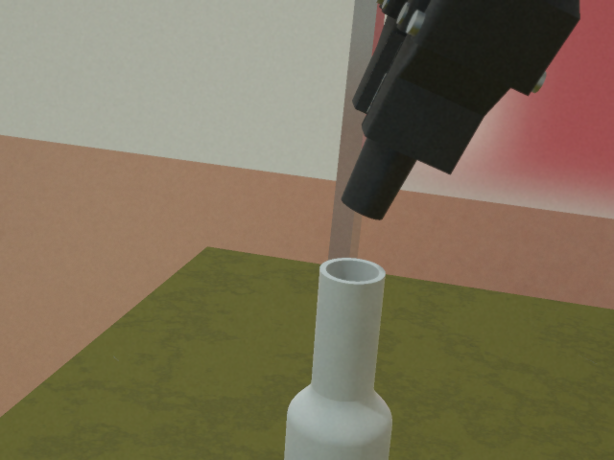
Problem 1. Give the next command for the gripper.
Tilt the grasped part's back end 21° to the left and 4° toward the viewer, pivoting on its tip. Shift the grasped part 1 mm to the left. Then push it straight in.

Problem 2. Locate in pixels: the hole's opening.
[352, 270]

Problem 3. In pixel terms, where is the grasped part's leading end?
[361, 208]

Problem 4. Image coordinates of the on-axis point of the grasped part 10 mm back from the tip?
[381, 170]

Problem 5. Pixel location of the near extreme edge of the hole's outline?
[351, 281]

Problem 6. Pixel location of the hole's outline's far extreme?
[353, 260]

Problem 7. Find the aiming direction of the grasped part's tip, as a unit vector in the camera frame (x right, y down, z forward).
[-0.42, 0.86, 0.29]

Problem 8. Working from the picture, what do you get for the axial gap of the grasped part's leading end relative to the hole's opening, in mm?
16

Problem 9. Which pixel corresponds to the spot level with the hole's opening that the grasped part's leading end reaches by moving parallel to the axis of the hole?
[356, 271]

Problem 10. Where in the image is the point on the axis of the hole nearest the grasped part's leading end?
[358, 208]
